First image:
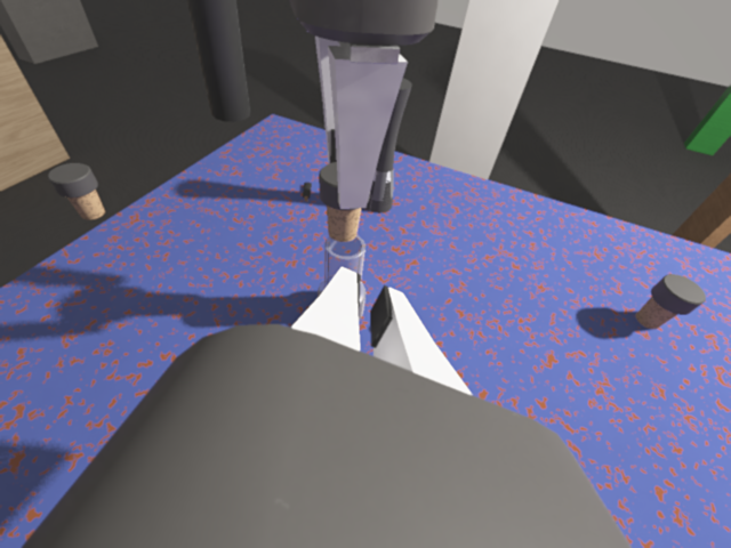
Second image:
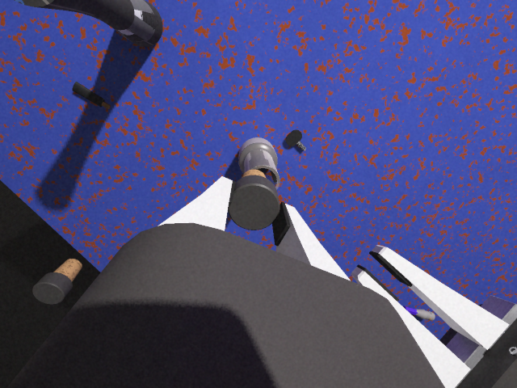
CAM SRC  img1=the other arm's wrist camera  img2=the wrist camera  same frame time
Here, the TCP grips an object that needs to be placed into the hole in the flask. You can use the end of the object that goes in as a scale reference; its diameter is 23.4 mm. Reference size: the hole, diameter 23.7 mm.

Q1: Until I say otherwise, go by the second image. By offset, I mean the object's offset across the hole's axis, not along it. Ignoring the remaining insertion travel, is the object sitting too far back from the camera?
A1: No.
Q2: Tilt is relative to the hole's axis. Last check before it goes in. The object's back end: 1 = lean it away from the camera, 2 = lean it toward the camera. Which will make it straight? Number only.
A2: 1
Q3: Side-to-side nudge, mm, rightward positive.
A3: 6.7 mm
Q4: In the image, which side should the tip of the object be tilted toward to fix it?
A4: Left
